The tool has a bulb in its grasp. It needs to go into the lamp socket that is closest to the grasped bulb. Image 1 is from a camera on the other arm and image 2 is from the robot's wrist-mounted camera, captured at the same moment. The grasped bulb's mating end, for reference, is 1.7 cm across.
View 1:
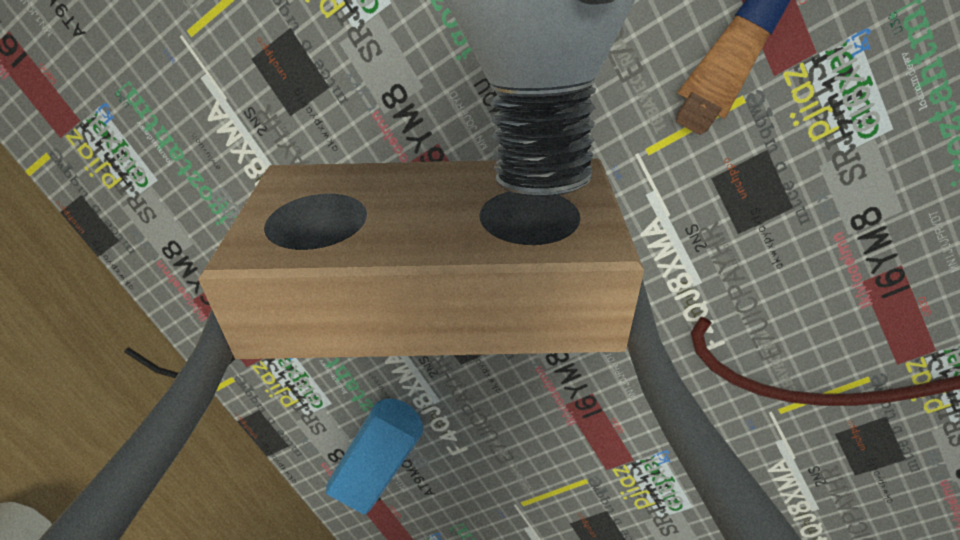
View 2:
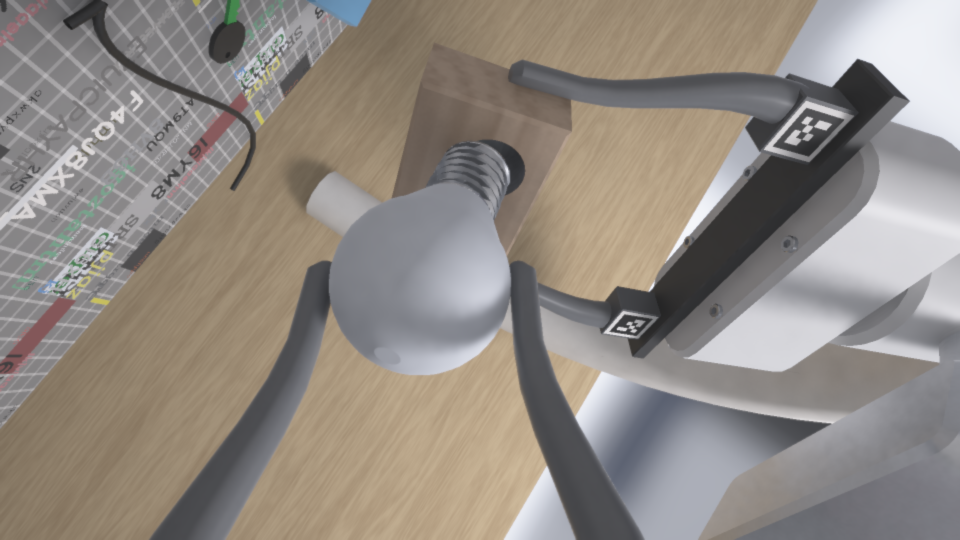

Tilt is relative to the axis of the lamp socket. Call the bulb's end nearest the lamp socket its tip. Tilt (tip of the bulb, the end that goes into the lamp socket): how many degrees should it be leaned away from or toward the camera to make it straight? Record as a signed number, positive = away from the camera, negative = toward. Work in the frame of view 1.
9°
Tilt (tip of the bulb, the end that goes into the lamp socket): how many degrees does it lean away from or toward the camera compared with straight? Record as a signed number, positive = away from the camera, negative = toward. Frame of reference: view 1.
-9°
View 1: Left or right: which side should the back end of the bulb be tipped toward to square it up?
Right
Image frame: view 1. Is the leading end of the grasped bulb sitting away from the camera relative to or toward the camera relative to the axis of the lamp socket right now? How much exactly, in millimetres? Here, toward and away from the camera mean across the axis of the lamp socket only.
away, 3.9 mm
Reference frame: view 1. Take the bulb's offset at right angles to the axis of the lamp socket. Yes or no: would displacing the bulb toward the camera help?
Yes
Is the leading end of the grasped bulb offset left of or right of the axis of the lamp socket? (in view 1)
right
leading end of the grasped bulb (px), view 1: (543, 179)
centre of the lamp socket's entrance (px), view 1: (529, 215)
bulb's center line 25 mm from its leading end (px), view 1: (541, 21)
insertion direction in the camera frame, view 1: [0.02, 0.77, 0.63]
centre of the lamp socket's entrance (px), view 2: (489, 170)
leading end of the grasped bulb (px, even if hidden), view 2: (476, 169)
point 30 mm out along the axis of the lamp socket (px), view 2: (477, 257)
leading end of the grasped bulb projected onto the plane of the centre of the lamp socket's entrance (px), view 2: (478, 157)
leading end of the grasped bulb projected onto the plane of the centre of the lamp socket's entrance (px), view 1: (541, 203)
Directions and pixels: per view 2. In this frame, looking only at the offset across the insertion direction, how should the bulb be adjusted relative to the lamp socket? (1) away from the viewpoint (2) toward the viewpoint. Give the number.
1
